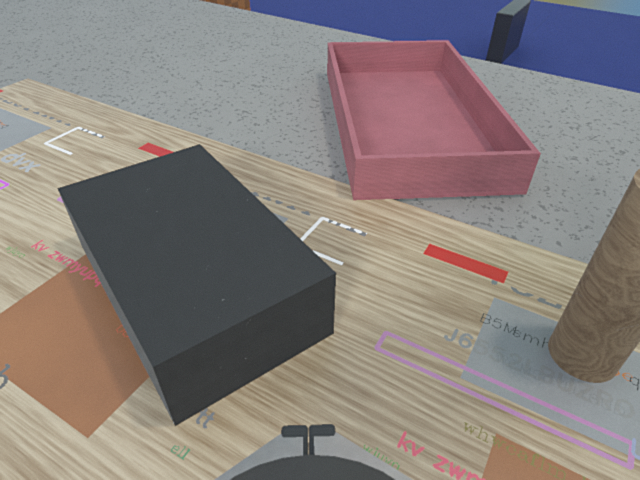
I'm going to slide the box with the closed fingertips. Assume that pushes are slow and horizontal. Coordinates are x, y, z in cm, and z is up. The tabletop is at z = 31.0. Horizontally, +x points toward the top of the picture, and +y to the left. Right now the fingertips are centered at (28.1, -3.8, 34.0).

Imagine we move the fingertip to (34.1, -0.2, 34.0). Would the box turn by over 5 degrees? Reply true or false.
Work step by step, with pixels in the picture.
The push goes from (308, 437) to (227, 303).
In the picture, it goes mostly up.
The center of mass is at (189, 258). Projected to the push's height, it's at (186, 243).
The push's line passes through the center of mass.
Pushing up, through the center of mass, slides it with almost no turn.
Answer: false
